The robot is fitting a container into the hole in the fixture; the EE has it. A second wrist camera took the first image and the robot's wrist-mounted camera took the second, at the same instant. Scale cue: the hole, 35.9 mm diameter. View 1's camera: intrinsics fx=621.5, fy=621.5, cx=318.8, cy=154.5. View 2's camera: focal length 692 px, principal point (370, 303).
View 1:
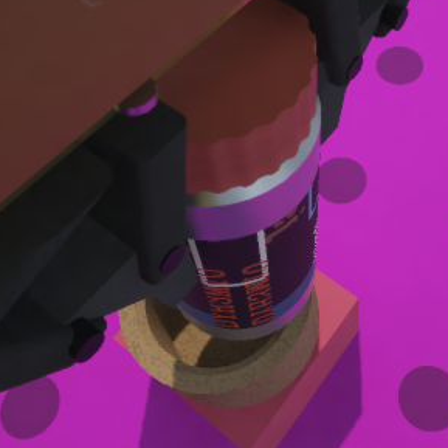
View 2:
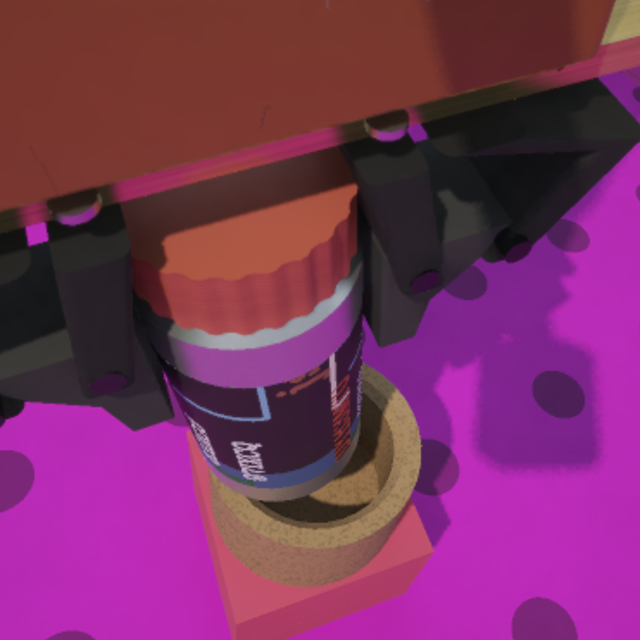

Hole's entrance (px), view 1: (215, 290)
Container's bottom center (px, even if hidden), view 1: (243, 272)
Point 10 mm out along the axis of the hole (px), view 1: (205, 278)
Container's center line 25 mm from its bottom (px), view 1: (234, 222)
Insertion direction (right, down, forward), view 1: [0.06, 0.47, 0.88]
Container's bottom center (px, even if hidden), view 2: (281, 426)
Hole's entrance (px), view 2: (316, 440)
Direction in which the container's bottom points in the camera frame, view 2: [-0.02, 0.57, 0.82]
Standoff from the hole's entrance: 3.5 mm
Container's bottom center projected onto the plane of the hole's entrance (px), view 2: (280, 433)
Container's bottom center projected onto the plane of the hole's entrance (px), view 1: (246, 276)
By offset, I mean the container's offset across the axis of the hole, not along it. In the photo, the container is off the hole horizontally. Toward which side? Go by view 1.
The right side
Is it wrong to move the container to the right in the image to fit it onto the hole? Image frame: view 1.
Yes
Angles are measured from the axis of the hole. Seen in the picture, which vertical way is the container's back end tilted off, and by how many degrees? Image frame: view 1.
Up, 6°
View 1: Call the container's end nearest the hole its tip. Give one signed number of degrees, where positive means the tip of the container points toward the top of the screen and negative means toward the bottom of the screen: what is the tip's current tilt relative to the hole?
-6
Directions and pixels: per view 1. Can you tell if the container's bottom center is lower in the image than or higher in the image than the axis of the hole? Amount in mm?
3.4 mm higher
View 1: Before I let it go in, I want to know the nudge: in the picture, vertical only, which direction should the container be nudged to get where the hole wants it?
Down
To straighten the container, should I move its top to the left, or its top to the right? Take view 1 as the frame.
Top to the left
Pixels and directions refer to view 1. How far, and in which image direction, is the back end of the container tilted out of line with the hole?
5° to the right
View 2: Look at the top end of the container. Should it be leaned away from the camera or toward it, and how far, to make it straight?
Away from the camera, 3 degrees
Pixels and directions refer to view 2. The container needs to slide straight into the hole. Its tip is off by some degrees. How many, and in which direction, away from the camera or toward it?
3 degrees, away from the camera.
